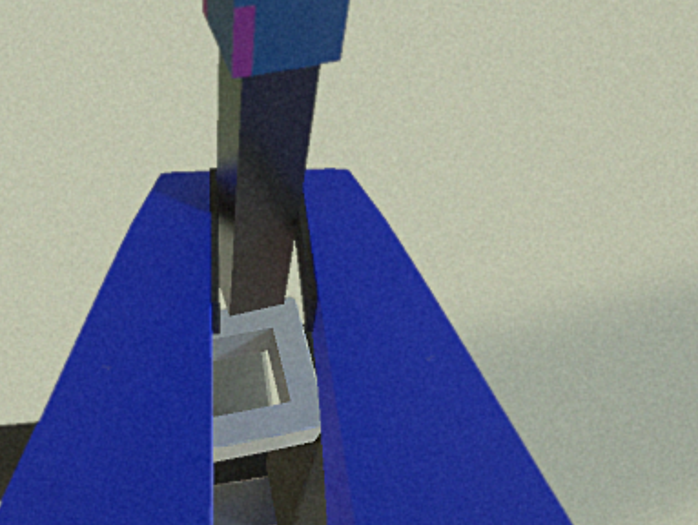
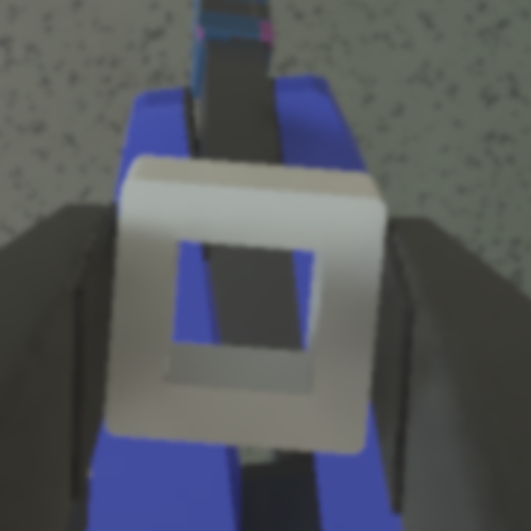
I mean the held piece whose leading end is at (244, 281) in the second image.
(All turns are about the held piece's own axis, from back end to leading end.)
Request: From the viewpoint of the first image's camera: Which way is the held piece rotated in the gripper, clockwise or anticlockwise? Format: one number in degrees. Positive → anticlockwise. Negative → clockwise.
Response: 2

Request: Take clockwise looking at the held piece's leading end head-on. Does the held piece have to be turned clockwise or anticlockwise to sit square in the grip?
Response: Clockwise

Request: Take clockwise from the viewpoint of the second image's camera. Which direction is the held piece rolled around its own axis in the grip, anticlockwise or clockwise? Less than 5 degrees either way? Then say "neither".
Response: neither

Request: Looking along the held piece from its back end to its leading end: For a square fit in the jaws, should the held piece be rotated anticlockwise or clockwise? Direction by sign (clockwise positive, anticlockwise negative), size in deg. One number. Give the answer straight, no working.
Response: -2
